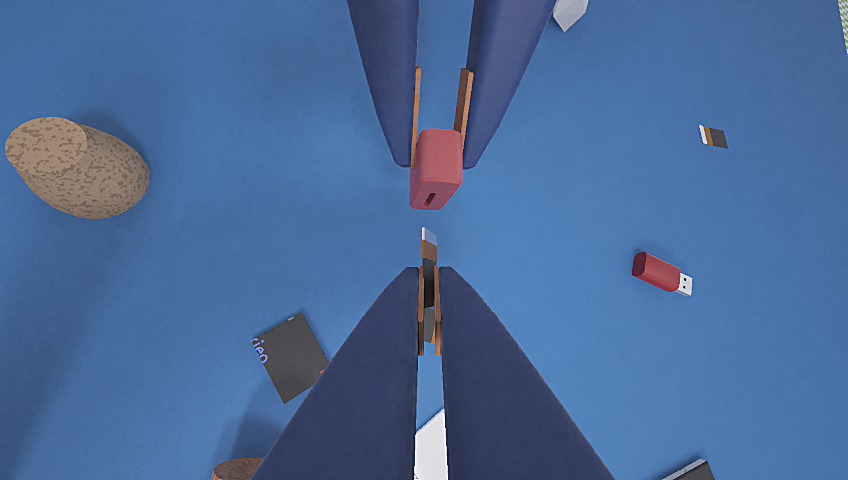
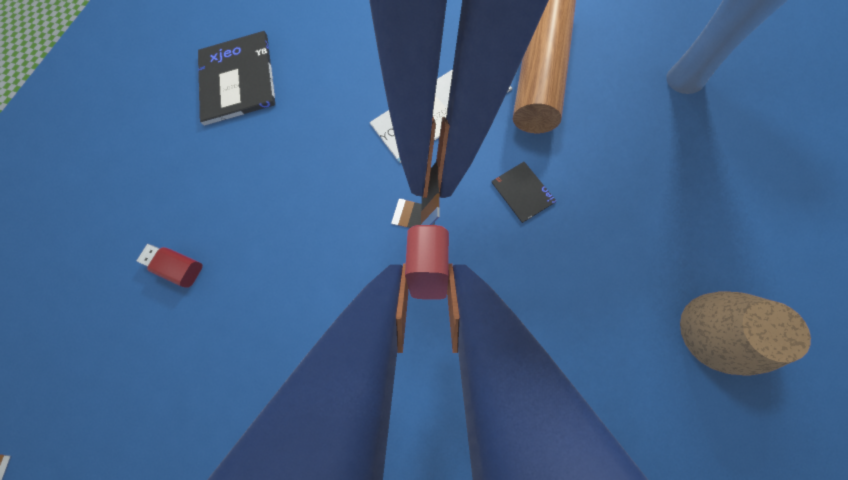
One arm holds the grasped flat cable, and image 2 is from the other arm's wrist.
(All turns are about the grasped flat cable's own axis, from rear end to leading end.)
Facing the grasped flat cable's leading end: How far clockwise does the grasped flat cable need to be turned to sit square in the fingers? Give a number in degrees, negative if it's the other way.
-15
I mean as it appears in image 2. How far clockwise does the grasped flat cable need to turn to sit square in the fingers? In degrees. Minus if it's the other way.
-15
